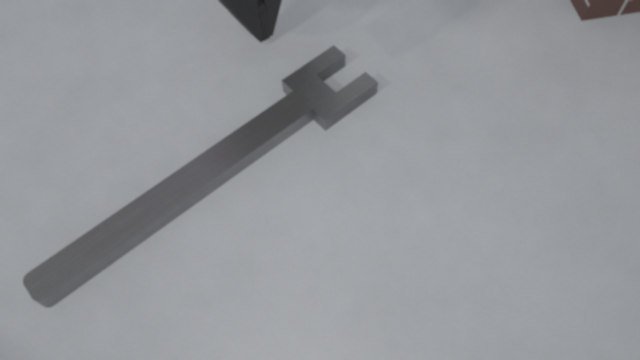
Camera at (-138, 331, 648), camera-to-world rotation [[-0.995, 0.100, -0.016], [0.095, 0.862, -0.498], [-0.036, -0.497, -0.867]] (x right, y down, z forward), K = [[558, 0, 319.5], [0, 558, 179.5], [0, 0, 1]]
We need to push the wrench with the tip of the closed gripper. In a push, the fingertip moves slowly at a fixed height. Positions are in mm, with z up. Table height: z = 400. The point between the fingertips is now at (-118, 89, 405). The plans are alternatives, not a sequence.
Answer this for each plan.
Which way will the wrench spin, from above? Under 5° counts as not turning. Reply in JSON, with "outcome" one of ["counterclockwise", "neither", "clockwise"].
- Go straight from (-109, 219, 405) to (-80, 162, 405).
{"outcome": "clockwise"}
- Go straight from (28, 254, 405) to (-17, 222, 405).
{"outcome": "neither"}
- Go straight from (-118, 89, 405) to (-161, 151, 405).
{"outcome": "clockwise"}
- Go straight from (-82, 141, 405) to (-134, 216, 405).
{"outcome": "clockwise"}
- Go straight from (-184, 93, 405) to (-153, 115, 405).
{"outcome": "neither"}
